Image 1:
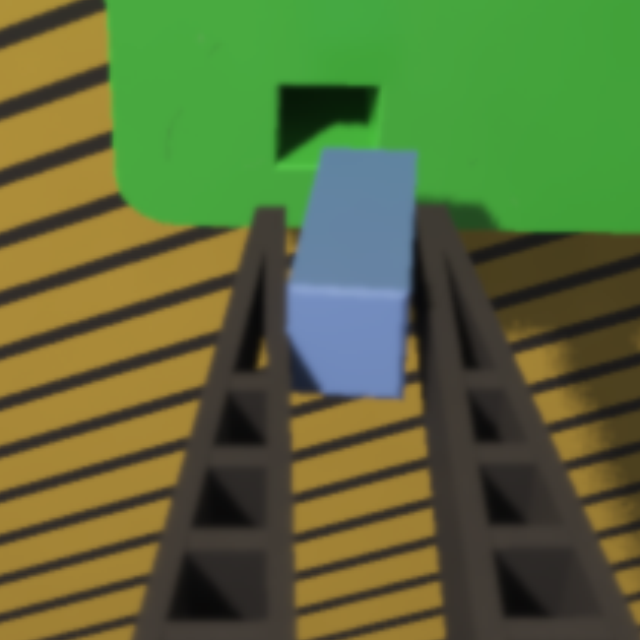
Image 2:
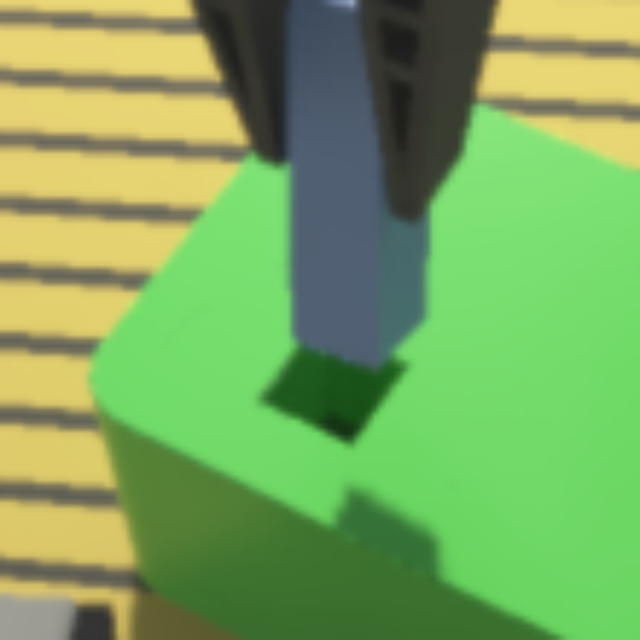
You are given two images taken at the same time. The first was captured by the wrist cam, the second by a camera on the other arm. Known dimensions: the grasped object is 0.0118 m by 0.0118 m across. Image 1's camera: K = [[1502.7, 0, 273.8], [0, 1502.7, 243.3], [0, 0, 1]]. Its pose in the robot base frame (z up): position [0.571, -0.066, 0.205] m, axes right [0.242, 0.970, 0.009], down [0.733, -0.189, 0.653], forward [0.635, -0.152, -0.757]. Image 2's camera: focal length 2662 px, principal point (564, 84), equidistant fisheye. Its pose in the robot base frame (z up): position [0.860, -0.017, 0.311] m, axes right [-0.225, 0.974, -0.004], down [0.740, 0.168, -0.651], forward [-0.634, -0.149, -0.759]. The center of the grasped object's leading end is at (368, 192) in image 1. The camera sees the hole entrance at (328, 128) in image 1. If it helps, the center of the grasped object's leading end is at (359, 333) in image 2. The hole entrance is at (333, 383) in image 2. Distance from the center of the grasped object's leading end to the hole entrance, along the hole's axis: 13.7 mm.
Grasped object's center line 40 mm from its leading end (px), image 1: (349, 319)
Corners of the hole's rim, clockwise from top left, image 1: (280, 86), (380, 88), (373, 167), (277, 166)
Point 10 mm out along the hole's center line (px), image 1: (330, 174)
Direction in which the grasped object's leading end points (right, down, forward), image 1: [0.10, -0.36, 0.93]
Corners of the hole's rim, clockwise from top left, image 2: (316, 324), (407, 366), (351, 445), (259, 401)
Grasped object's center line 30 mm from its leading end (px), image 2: (361, 110)
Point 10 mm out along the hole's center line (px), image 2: (327, 336)
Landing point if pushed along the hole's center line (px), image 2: (366, 398)
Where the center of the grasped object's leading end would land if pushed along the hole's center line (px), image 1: (362, 128)

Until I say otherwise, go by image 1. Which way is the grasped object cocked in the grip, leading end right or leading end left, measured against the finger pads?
Right

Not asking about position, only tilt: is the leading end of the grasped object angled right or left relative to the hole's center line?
Right

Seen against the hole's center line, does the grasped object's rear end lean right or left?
Left

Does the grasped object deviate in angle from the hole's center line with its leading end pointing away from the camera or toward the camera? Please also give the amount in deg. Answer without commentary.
Away, 20 deg

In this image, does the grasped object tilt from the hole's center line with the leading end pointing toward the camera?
No

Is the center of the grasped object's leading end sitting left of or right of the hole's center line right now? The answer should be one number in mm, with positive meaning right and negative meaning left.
5

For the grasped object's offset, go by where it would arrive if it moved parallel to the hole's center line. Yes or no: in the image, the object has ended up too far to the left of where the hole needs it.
No
